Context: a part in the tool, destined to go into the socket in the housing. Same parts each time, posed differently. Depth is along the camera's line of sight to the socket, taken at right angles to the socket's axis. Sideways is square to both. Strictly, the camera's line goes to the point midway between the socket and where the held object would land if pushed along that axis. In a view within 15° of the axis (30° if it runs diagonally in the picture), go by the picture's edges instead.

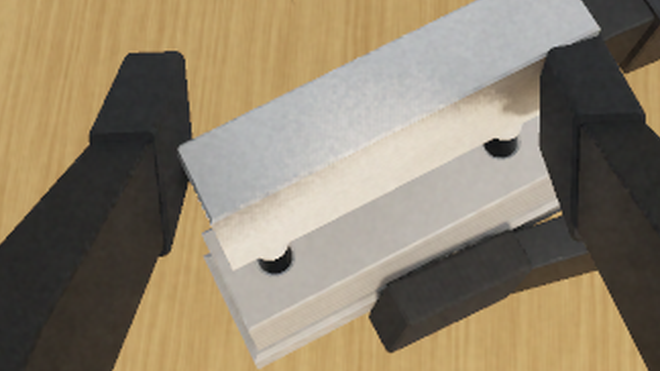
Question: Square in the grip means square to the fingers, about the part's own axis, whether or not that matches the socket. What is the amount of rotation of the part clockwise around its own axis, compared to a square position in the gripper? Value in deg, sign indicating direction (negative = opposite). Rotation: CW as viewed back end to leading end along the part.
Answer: -26
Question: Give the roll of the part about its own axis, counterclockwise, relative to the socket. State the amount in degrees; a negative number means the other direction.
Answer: 0
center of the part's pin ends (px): (388, 183)
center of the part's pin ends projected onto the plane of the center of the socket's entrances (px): (388, 197)
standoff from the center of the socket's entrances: 0.0071 m

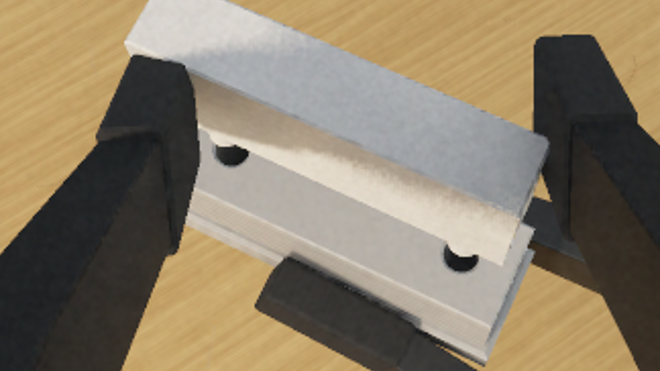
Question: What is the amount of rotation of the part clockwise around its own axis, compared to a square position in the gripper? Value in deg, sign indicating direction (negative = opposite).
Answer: +28
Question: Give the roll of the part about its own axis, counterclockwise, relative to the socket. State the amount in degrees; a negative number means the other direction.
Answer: 0
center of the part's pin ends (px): (343, 184)
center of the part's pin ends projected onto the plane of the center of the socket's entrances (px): (344, 200)
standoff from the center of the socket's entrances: 0.0080 m

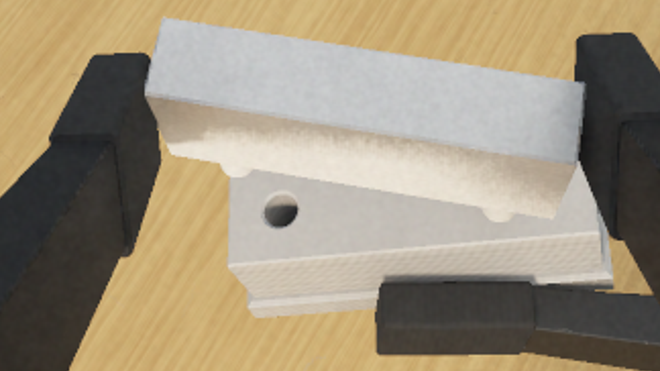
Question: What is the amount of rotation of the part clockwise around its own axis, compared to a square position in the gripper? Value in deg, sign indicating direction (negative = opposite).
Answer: +12
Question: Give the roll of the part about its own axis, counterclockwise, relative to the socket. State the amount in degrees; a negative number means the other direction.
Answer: -12
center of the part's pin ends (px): (367, 183)
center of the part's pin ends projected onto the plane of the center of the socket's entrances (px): (375, 199)
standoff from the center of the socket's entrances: 0.0066 m

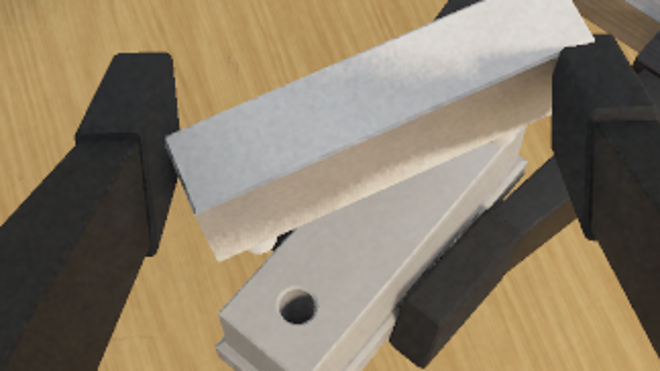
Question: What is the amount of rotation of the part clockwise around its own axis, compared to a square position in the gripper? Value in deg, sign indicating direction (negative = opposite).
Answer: -23
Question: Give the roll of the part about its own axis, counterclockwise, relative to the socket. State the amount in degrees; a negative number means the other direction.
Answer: -26
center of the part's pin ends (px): (380, 183)
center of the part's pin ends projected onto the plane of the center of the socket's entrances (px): (379, 211)
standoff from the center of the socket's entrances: 0.0113 m

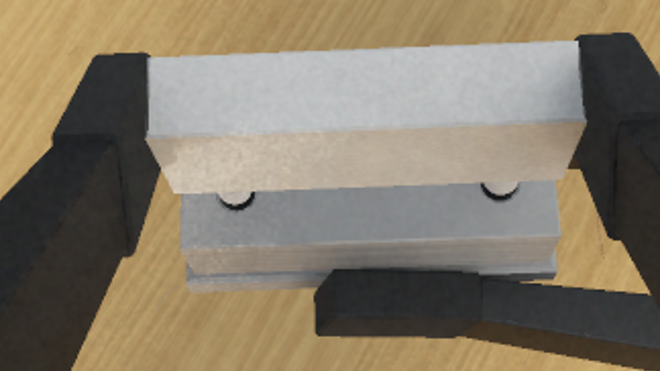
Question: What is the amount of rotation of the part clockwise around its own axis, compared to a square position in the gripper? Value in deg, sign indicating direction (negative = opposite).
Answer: 0
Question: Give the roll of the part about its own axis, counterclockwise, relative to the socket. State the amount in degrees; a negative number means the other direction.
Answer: 0
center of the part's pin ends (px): (367, 183)
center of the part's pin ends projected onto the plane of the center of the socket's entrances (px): (367, 187)
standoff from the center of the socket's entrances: 0.0017 m

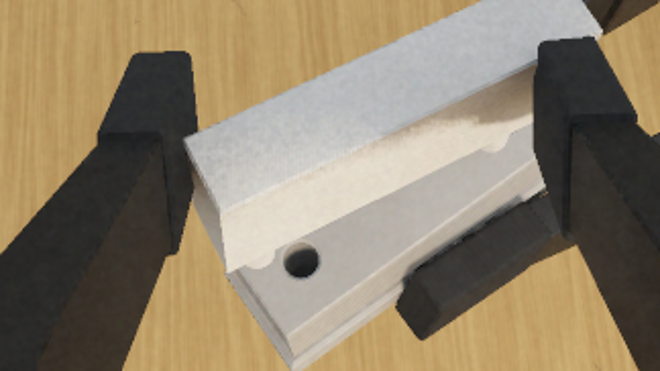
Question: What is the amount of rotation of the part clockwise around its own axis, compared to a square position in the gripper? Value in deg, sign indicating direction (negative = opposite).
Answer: -27
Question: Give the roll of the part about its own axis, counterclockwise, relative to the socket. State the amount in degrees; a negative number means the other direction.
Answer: -8
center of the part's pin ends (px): (376, 193)
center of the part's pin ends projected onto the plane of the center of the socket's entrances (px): (376, 207)
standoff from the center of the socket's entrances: 0.0073 m

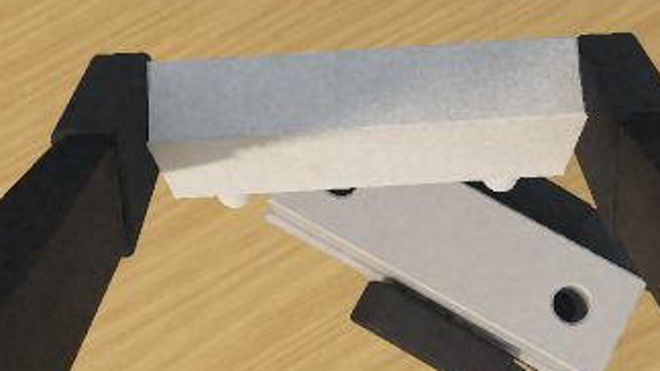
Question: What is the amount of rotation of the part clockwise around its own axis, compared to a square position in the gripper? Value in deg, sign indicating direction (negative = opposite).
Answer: -1
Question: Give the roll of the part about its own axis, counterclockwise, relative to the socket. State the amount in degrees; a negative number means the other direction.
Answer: +32
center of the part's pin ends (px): (367, 183)
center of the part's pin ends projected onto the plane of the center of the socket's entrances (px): (367, 189)
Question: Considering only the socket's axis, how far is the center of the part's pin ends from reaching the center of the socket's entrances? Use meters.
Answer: Unclear when looking along the axis: probably 0.0000 to 0.0090 m. A look from the side would help.

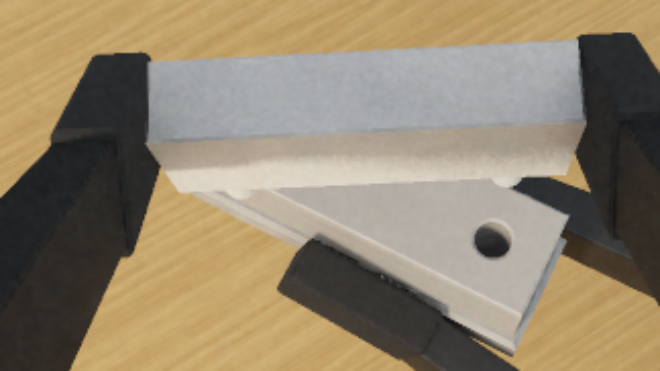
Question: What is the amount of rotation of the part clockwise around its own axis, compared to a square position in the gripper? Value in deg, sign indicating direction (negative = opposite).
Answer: 0
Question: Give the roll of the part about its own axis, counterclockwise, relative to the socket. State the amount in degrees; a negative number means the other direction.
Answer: +29
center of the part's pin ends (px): (373, 177)
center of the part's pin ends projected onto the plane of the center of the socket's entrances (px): (373, 181)
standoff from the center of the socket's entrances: 0.0020 m
